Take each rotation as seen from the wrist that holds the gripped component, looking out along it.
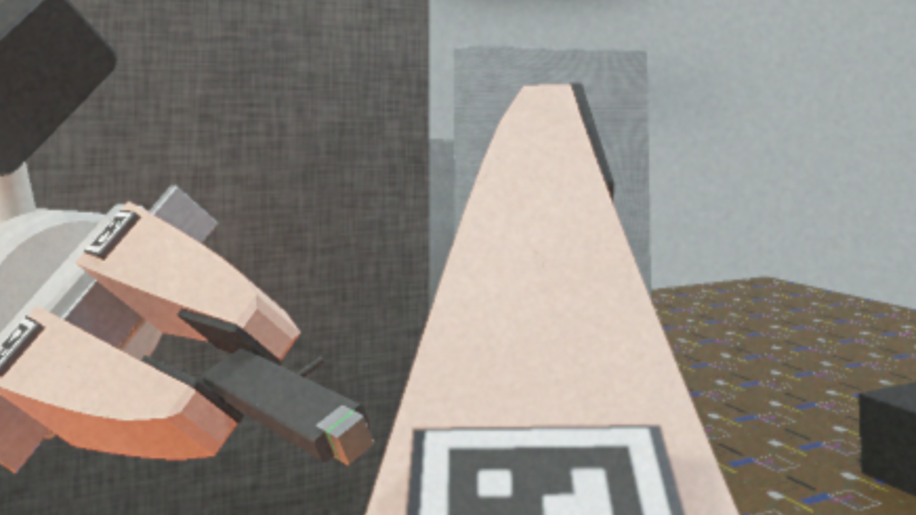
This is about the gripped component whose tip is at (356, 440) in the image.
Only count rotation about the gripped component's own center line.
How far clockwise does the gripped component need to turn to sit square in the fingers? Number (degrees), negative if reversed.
22
